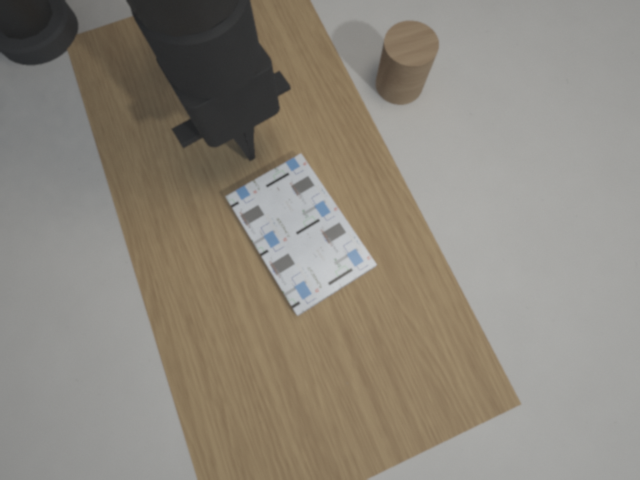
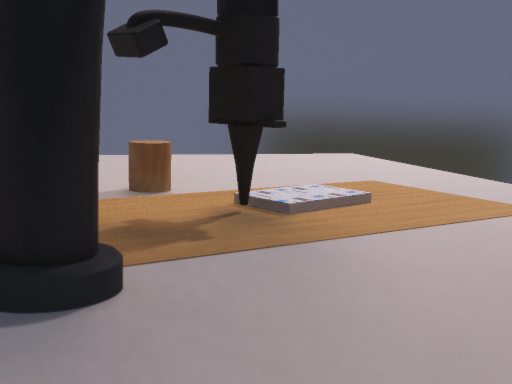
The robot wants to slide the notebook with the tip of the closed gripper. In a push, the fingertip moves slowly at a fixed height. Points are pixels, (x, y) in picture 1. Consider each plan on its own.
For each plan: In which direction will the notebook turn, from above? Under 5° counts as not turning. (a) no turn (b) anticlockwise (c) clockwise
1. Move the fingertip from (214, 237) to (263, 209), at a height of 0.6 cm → c
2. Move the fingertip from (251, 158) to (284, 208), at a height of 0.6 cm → a
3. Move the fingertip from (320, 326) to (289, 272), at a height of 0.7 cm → c
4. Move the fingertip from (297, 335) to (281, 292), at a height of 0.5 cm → a
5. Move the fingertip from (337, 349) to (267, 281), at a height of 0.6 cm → c
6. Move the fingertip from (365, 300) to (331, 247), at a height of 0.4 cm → b
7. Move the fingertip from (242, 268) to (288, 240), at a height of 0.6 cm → a
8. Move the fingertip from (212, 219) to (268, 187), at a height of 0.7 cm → c
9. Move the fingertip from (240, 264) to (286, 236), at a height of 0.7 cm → a
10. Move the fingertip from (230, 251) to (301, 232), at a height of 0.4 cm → a
